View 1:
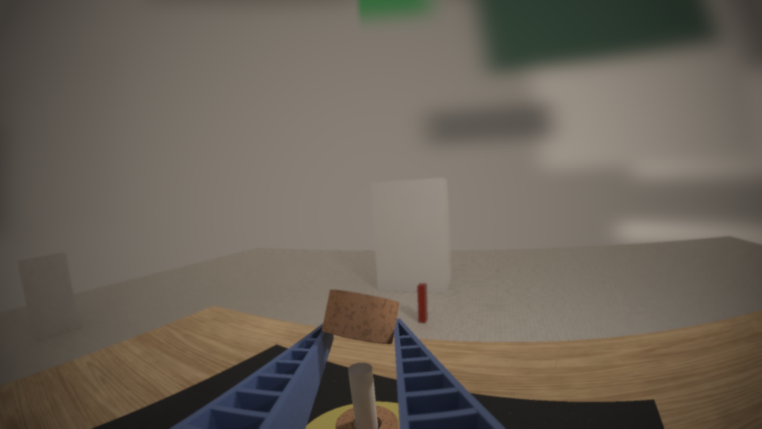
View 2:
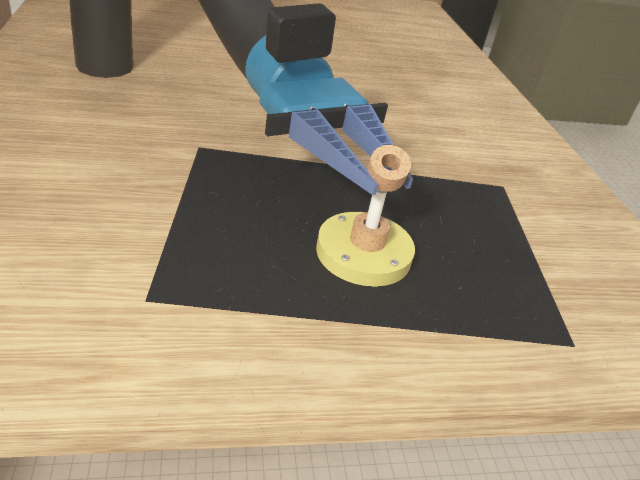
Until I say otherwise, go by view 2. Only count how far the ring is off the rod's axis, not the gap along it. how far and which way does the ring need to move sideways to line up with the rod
1.2 mm left

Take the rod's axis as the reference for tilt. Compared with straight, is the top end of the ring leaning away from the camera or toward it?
Toward

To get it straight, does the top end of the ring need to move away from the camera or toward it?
Away

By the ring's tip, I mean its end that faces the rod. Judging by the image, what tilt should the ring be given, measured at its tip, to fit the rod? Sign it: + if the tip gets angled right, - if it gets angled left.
4.9°

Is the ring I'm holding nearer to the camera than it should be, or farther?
It's nearer than it should be.

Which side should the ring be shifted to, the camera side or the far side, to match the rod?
The far side, 1.1 mm.

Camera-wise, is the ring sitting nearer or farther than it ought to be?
nearer
